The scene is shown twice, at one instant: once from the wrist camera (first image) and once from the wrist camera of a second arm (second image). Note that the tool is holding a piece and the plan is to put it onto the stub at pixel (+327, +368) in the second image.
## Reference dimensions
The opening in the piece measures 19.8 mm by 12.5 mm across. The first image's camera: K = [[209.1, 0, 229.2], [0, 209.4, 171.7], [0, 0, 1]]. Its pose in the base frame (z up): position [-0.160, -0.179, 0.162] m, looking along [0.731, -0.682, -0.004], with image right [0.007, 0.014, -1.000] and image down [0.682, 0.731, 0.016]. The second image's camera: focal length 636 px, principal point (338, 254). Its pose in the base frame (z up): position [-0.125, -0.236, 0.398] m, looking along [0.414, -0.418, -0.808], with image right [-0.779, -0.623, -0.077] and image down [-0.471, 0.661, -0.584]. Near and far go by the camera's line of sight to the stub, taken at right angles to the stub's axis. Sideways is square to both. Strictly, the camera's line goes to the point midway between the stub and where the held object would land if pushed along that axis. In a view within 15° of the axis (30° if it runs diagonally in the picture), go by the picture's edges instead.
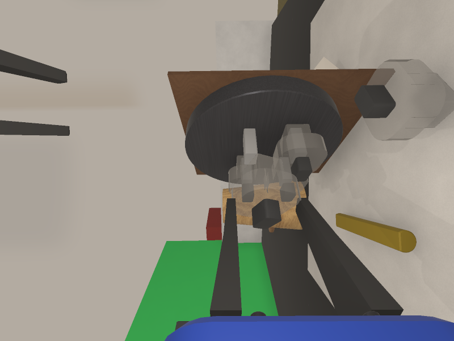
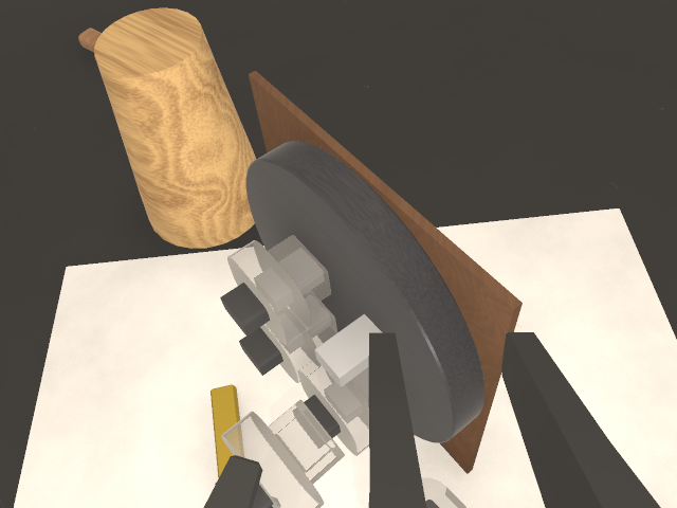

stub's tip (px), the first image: (250, 159)
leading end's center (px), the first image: (260, 166)
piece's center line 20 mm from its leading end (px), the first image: (263, 189)
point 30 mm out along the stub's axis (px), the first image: (253, 189)
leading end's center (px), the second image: (319, 428)
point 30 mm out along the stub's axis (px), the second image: (271, 409)
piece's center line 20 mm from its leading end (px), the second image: (282, 460)
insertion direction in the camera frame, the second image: [0.79, -0.53, 0.31]
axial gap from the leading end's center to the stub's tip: 18.5 mm
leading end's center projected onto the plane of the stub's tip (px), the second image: (353, 402)
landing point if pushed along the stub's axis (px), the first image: (258, 147)
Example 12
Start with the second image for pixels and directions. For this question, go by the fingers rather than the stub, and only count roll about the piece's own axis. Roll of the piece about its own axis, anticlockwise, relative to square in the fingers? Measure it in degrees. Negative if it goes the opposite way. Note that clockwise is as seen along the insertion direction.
-22
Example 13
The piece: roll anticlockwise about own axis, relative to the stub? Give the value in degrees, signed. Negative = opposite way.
-22
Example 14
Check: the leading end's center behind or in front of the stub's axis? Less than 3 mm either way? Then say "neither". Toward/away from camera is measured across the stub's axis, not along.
neither
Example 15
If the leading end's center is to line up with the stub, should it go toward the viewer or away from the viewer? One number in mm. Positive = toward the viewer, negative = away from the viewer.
-1.8
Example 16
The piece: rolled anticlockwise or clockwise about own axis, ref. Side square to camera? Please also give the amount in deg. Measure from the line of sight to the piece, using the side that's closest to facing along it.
3° clockwise
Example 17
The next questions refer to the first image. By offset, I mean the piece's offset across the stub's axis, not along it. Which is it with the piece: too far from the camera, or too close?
Too close to the camera, 16.7 mm.
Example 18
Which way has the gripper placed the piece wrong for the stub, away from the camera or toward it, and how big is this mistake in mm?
Toward the camera, 16.7 mm.
